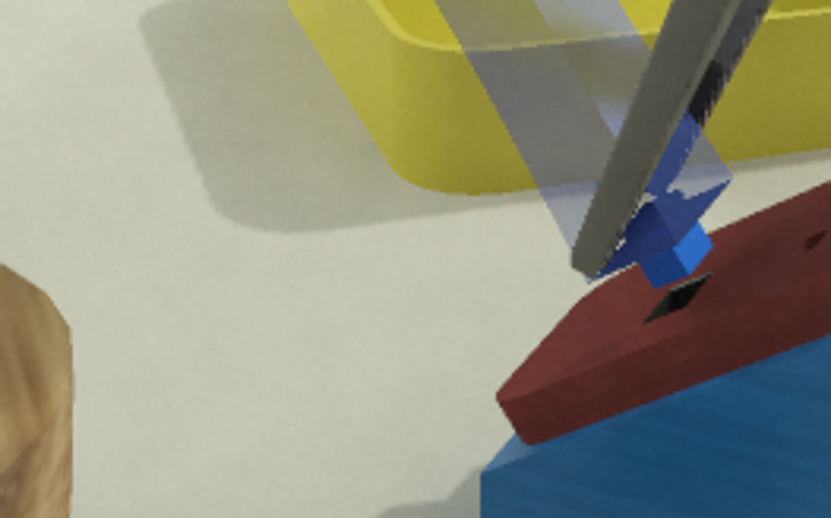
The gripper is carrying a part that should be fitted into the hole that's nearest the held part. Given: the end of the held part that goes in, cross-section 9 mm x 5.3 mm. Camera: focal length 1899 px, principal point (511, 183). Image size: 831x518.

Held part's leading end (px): (684, 268)
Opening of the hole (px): (677, 297)
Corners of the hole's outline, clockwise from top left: (671, 288), (712, 271), (684, 306), (642, 324)
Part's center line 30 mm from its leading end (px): (562, 60)
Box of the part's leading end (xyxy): [655, 246, 711, 289]
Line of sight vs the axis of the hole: 77 deg
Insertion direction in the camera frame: [0.51, 0.85, 0.14]
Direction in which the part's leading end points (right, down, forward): [0.51, 0.85, 0.14]
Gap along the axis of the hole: 3.8 mm
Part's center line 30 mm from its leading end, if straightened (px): (561, 61)
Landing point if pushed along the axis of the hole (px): (699, 293)
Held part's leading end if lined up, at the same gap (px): (663, 272)
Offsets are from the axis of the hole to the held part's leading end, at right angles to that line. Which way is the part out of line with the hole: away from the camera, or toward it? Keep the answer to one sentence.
It is out of line toward the camera.
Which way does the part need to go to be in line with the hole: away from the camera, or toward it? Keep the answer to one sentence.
It needs to go away from the camera.
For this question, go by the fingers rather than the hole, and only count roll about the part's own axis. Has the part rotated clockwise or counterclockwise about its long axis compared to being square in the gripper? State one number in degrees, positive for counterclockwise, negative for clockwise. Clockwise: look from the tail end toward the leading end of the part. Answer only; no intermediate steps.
-4
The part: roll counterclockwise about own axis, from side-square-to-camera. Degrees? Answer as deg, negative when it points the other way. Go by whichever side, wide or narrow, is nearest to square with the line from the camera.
-30
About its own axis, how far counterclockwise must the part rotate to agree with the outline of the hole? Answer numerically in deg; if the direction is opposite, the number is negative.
-1
